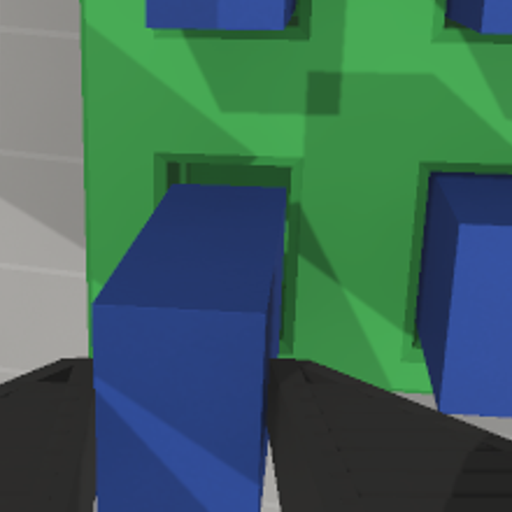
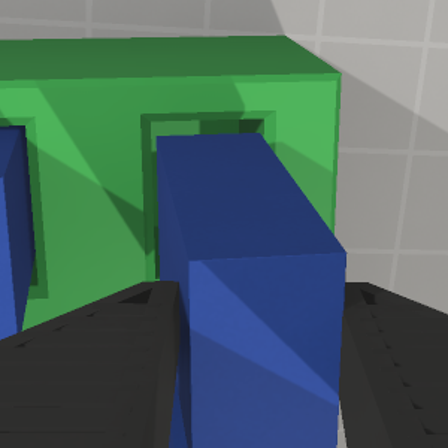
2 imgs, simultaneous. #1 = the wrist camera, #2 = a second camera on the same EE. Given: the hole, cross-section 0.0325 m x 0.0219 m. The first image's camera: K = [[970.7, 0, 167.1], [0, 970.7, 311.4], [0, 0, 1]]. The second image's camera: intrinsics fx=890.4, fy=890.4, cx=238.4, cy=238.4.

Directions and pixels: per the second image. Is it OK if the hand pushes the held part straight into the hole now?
Yes. It's lined up and straight, so push it straight in.
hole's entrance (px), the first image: (225, 256)
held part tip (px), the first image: (226, 270)
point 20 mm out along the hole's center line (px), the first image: (213, 292)
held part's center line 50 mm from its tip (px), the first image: (189, 389)
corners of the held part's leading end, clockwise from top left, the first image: (172, 183), (286, 187), (278, 352), (171, 346)
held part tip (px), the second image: (208, 211)
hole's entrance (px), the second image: (209, 203)
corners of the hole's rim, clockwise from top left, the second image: (151, 124), (266, 120), (263, 277), (156, 283)
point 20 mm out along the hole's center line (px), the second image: (223, 238)
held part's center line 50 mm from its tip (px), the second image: (251, 326)
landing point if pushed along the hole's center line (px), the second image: (205, 201)
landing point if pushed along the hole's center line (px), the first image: (230, 259)
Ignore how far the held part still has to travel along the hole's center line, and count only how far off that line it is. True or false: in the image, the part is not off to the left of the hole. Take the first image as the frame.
True
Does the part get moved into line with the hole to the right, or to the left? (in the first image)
left
